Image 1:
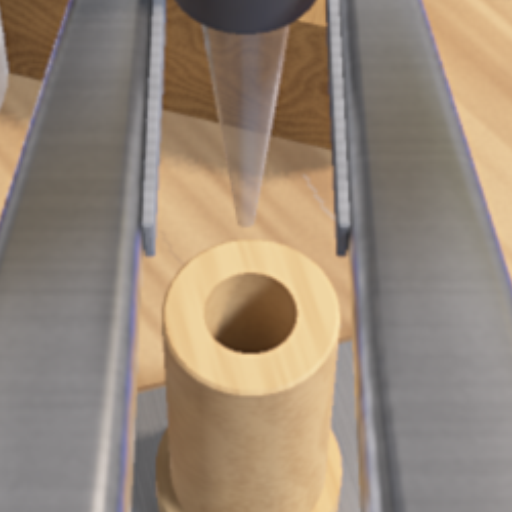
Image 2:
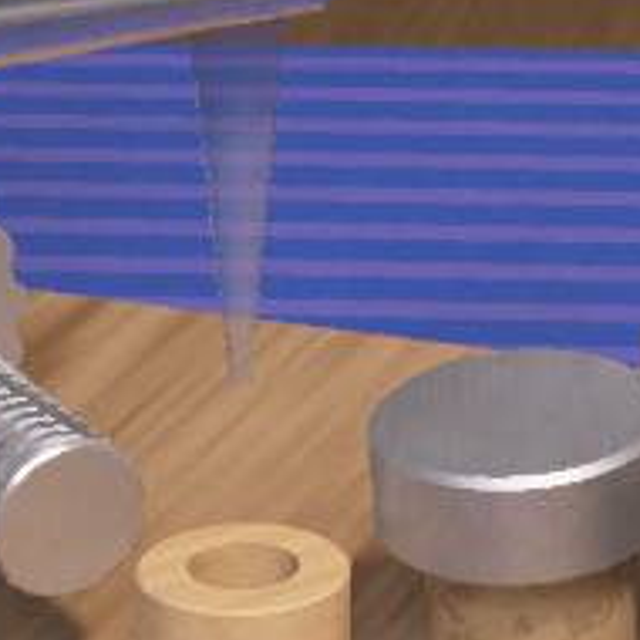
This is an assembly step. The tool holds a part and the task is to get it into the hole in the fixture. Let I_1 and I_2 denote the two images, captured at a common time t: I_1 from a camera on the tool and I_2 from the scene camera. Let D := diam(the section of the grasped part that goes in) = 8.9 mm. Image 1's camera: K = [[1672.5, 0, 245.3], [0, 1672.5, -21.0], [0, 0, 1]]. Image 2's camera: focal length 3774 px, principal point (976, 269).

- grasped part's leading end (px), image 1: (245, 220)
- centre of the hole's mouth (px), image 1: (250, 312)
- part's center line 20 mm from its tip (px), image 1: (245, 102)
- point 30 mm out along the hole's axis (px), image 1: (252, 153)
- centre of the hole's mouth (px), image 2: (243, 565)
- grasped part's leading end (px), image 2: (240, 384)
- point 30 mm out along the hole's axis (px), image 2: (241, 268)
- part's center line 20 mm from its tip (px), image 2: (238, 181)
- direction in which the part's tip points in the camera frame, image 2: [-0.06, 0.94, 0.34]
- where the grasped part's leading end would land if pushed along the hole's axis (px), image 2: (241, 562)
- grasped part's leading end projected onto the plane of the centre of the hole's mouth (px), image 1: (244, 312)
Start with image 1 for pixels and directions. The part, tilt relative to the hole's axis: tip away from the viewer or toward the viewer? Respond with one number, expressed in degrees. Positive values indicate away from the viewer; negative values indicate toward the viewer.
0.0
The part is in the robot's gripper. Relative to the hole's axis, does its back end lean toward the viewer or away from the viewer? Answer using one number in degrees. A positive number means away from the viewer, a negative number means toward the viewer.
0.0
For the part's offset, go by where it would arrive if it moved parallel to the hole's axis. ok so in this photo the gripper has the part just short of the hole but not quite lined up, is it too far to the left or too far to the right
too far to the left
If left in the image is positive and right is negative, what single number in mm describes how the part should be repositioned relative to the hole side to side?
-0.7 mm
